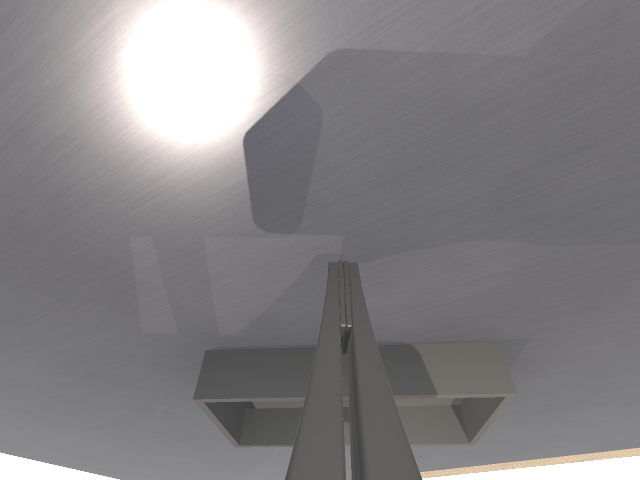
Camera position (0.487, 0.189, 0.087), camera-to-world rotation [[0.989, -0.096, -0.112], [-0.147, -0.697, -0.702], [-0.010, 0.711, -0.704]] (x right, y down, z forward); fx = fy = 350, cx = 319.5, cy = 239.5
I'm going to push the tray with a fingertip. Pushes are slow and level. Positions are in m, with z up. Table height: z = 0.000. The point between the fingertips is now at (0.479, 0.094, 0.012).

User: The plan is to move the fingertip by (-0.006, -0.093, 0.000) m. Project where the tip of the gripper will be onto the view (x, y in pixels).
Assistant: (347, 386)

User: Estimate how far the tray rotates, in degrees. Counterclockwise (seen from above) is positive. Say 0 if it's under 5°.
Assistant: 0

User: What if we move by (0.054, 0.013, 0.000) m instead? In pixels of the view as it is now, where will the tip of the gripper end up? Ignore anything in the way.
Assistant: (514, 235)

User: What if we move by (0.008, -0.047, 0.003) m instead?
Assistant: (371, 349)

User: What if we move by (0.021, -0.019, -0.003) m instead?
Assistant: (402, 298)

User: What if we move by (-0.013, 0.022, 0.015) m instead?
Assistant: (289, 273)
